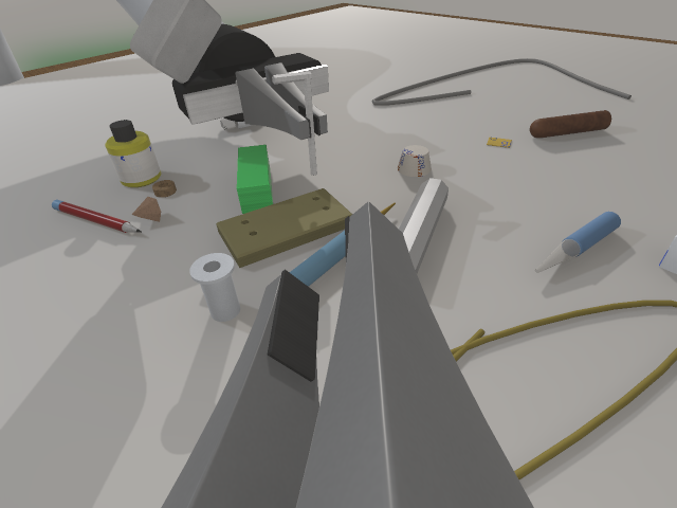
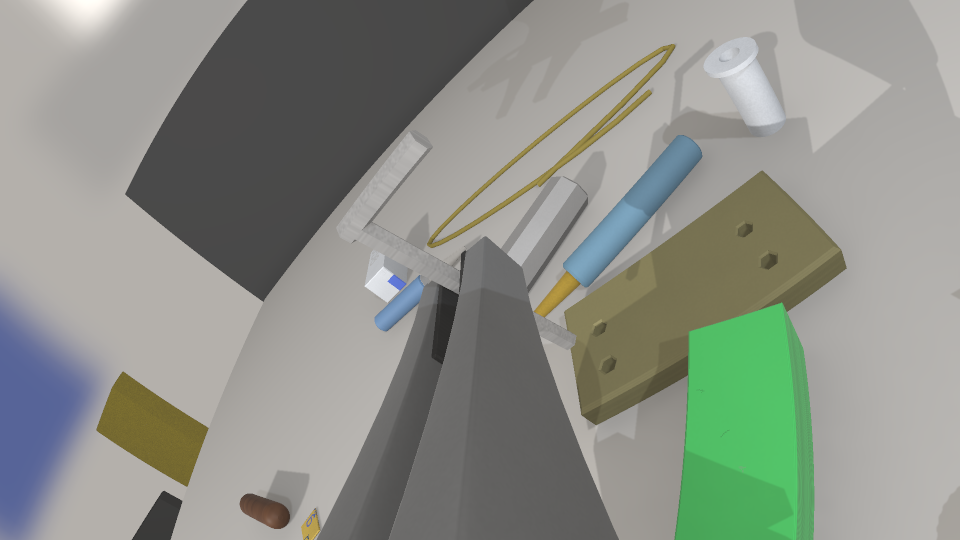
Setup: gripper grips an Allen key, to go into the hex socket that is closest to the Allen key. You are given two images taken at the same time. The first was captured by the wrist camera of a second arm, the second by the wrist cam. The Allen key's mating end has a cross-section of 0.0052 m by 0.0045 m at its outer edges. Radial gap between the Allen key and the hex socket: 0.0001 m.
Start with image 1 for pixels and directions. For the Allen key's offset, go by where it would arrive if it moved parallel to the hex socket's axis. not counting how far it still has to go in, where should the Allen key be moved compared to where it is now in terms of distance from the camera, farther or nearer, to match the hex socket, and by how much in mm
nearer, 2.4 mm
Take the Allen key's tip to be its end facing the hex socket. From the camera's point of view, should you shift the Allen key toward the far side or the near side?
The near side
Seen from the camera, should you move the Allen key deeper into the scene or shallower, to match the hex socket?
Shallower
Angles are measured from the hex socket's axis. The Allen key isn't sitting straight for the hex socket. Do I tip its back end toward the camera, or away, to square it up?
Toward
